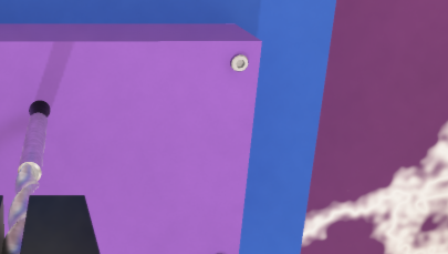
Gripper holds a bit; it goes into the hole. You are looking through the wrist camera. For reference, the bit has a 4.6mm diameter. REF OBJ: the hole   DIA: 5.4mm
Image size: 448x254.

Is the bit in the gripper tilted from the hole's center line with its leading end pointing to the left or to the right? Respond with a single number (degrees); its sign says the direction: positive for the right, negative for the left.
5
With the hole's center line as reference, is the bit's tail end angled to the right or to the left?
left
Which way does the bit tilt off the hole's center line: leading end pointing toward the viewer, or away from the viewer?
away
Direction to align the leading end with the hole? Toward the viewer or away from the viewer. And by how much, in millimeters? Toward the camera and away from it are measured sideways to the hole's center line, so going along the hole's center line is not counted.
toward, 1.1 mm
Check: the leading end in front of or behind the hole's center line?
behind
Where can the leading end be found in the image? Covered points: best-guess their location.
(38, 121)
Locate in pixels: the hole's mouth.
(39, 110)
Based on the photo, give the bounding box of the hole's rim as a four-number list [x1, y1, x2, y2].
[29, 100, 50, 120]
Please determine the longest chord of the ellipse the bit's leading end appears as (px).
15 px
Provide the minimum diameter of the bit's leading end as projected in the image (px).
14 px
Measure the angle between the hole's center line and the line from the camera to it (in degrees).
22 deg
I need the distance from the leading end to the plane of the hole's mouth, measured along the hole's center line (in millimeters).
4.3 mm
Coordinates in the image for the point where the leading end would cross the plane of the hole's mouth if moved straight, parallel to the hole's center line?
(37, 114)
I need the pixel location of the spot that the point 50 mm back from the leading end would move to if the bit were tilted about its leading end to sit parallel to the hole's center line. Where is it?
(46, 241)
